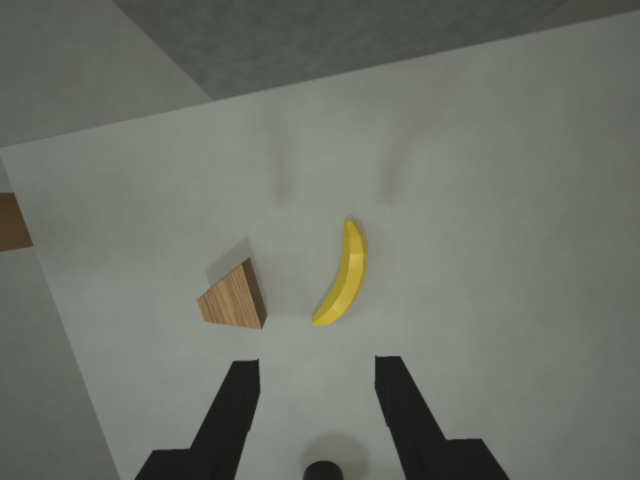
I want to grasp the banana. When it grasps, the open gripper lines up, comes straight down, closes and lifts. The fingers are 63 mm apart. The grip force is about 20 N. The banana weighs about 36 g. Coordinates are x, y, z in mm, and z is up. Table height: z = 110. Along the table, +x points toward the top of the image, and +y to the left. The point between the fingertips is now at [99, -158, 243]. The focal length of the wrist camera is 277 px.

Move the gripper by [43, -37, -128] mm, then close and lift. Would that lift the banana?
Yes
